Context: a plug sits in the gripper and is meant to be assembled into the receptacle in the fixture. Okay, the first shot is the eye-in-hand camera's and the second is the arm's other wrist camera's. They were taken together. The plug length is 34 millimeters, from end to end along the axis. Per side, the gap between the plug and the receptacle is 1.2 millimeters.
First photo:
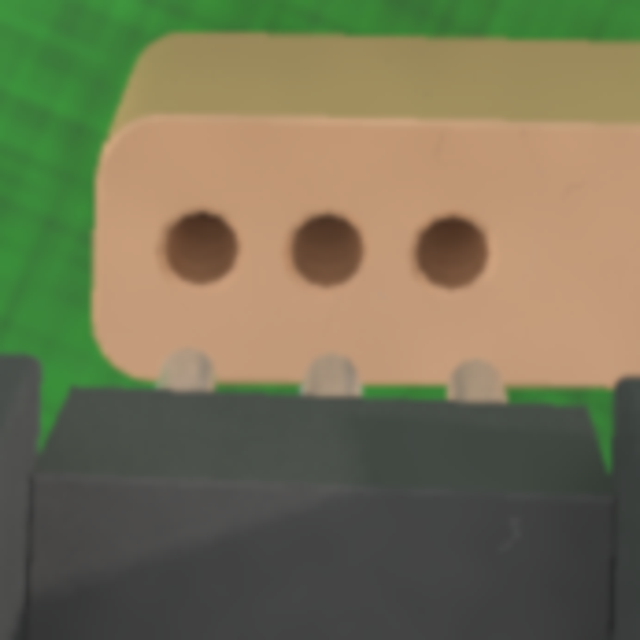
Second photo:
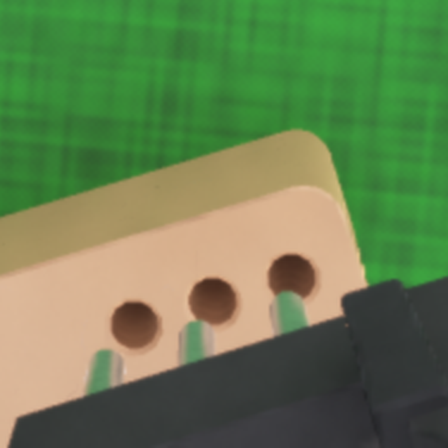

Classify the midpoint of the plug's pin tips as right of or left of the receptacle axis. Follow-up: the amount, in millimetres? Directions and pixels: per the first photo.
0 mm
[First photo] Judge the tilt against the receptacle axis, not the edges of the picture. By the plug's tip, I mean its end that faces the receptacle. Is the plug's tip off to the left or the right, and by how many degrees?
The right, 2°
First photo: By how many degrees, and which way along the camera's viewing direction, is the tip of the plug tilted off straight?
3° away from the camera
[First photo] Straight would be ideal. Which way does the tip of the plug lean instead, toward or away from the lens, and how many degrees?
Away from the lens, 3°
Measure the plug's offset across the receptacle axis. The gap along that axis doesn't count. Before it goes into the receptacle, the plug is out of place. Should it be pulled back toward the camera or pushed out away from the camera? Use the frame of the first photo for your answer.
Pulled back
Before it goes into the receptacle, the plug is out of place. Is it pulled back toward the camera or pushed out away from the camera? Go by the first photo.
Pushed out
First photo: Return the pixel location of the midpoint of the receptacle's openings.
(327, 253)
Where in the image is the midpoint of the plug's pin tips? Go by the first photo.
(331, 382)
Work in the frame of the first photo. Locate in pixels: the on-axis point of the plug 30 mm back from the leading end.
(321, 557)
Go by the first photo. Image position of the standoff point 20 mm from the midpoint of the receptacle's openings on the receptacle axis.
(332, 339)
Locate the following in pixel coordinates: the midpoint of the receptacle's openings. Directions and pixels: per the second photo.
(212, 303)
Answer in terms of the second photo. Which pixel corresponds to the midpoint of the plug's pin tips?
(197, 338)
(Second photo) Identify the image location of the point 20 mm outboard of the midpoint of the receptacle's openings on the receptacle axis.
(205, 365)
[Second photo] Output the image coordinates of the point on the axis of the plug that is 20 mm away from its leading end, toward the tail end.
(197, 422)
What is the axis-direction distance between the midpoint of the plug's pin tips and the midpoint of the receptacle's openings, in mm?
20 mm
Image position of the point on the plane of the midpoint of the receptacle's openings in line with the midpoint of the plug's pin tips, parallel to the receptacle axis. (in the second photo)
(205, 279)
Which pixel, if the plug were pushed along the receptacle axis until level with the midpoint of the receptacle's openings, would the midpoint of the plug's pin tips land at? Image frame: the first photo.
(326, 291)
